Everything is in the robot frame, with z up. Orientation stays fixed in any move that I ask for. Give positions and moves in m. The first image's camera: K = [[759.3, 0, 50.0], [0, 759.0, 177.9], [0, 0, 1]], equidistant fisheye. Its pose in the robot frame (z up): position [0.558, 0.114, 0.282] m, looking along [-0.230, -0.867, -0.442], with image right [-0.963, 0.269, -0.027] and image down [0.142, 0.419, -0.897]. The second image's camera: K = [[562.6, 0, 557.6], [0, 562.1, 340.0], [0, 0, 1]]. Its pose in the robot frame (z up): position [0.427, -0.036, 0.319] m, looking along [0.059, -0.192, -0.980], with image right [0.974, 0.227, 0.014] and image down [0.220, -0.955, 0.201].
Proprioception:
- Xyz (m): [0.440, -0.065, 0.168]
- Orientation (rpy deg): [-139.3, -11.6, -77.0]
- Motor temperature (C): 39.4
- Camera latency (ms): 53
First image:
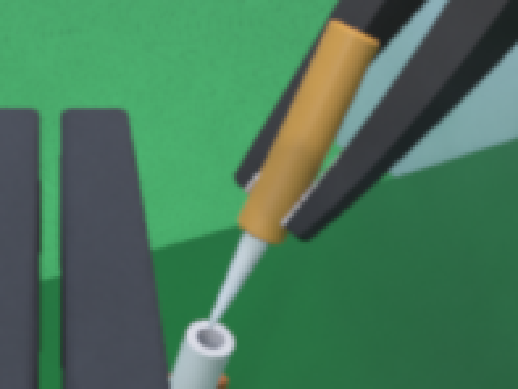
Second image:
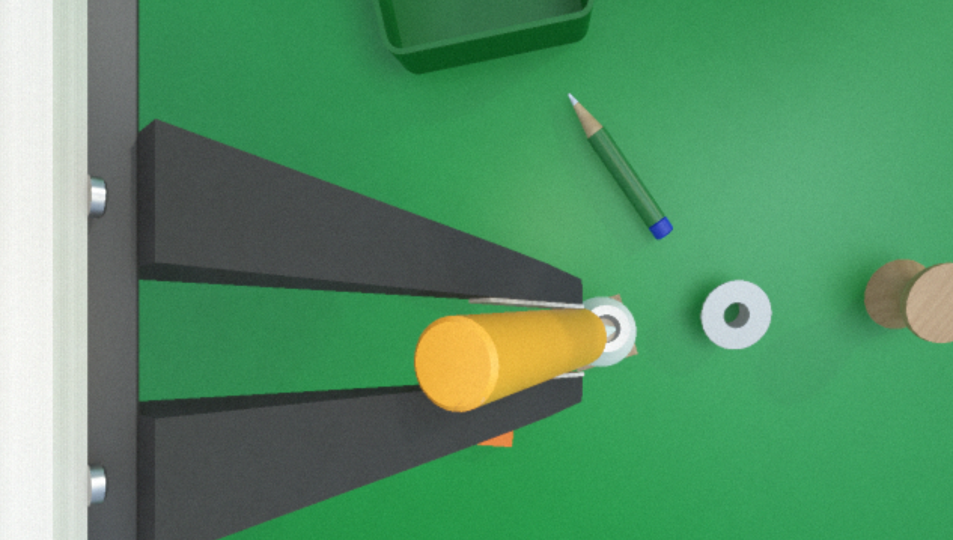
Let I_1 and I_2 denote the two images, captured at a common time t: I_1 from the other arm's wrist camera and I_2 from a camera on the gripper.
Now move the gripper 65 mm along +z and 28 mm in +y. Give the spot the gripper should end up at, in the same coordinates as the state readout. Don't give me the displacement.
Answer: [0.440, -0.037, 0.233]
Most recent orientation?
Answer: [-139.3, -11.6, -77.0]
